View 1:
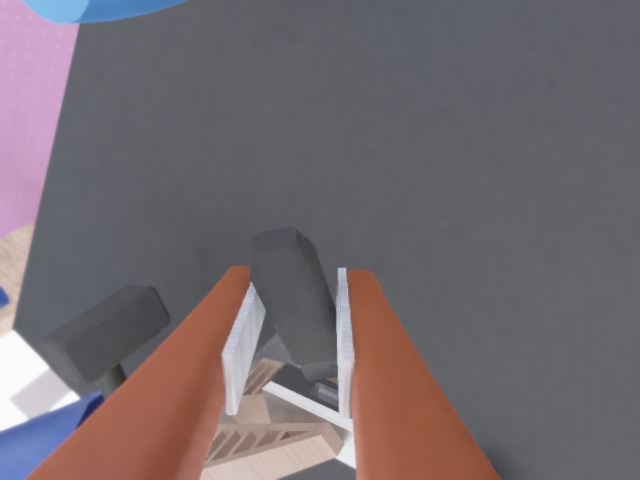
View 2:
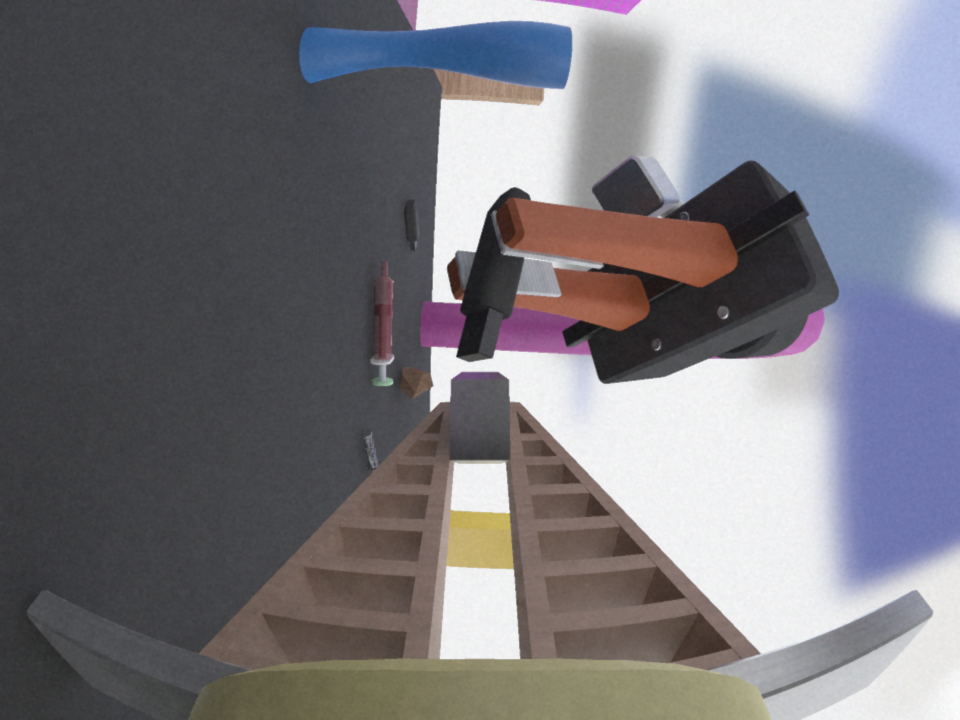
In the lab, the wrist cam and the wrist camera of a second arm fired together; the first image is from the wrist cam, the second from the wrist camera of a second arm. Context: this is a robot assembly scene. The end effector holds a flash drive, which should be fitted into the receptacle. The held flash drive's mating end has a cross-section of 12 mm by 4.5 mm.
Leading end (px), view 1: [328, 371]
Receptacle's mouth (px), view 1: [331, 395]
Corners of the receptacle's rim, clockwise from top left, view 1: [317, 382], [354, 398], [346, 410], [308, 393]
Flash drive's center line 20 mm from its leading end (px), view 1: [310, 328]
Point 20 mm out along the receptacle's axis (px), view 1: [324, 343]
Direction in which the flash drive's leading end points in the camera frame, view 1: [0.23, 0.73, 0.64]
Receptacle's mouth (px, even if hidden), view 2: [480, 388]
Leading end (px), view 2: [473, 358]
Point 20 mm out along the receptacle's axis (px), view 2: [480, 313]
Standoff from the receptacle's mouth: 8 mm
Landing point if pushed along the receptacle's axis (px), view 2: [473, 387]
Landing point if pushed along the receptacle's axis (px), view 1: [330, 390]
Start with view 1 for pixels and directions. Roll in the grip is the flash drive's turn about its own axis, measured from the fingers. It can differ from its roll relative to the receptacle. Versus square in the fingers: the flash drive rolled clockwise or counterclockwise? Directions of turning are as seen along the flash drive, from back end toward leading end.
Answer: Counterclockwise
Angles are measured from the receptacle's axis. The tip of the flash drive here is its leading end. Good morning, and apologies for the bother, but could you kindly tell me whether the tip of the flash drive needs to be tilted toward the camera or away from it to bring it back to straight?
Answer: Toward
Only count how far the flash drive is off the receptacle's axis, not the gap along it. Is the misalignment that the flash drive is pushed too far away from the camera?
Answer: Yes
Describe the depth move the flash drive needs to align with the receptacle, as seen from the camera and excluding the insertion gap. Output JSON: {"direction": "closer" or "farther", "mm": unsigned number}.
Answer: {"direction": "closer", "mm": 2}
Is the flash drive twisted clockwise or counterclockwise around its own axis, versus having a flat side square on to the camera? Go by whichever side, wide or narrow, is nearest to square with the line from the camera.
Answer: Clockwise
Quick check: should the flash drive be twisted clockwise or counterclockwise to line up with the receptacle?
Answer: clockwise
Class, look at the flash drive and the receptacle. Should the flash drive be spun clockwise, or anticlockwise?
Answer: clockwise
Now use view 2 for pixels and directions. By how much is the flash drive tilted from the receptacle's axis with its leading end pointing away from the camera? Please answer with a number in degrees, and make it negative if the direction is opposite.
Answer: +1
